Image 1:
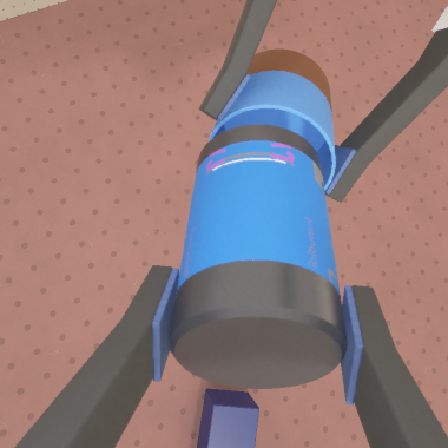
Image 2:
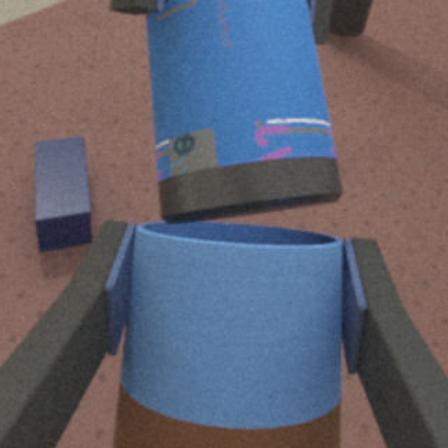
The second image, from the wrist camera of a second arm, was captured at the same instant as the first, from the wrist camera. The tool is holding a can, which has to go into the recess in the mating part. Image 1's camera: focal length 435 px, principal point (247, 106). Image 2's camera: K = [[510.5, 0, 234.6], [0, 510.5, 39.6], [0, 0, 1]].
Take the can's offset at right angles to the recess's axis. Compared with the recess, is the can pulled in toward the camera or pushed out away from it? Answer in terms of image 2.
Pushed out

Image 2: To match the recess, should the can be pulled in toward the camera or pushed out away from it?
Pulled in

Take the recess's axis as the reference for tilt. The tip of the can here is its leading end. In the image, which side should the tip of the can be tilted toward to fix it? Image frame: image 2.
Left

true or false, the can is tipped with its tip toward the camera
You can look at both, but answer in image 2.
true
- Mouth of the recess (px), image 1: (269, 162)
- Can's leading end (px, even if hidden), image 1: (258, 167)
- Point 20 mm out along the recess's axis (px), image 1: (265, 190)
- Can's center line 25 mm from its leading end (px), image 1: (258, 214)
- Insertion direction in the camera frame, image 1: [0.13, -0.47, 0.87]
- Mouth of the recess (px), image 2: (238, 231)
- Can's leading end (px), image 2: (253, 213)
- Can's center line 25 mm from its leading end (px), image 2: (242, 128)
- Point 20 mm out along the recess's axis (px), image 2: (243, 160)
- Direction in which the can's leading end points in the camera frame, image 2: [0.13, 0.93, -0.34]
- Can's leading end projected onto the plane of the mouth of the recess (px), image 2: (252, 232)
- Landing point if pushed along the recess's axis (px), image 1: (260, 160)
